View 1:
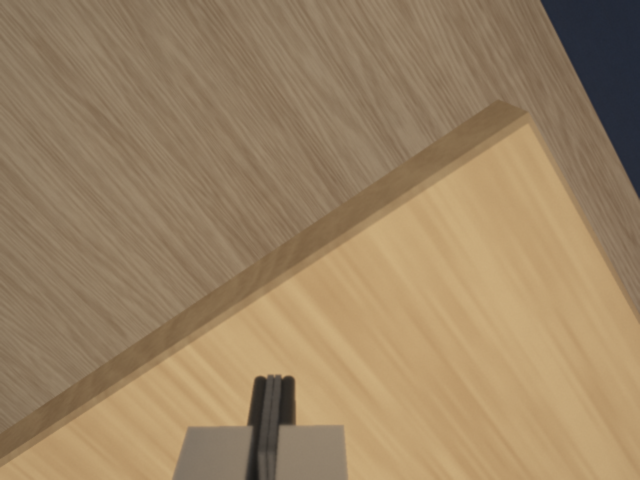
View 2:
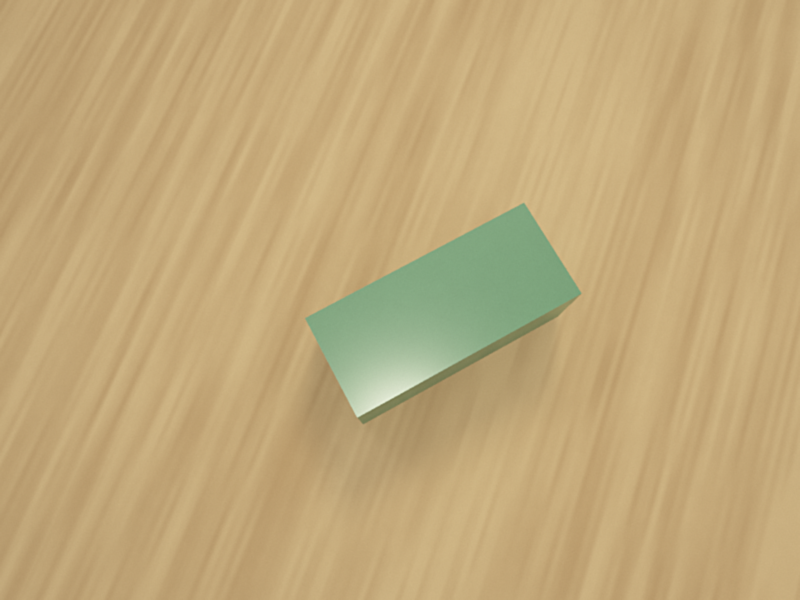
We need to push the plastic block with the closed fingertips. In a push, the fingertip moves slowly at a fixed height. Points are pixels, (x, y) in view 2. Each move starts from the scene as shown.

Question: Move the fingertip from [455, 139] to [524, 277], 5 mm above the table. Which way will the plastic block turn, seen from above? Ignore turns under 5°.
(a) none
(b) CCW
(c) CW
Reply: c

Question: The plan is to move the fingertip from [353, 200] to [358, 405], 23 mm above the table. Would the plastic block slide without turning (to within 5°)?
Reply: No

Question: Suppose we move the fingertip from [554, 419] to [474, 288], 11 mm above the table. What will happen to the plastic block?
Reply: It slides, and turns counterclockwise by about 35° (seen from above).
